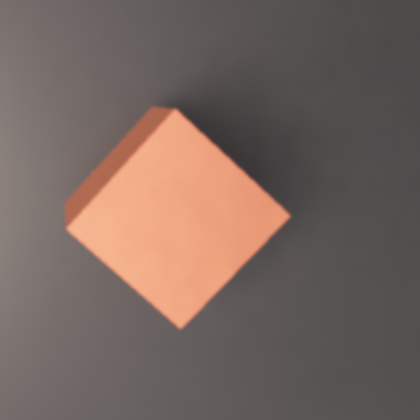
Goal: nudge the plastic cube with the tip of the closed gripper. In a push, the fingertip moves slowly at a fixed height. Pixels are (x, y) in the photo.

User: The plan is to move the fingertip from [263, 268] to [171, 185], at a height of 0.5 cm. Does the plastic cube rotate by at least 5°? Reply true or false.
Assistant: true
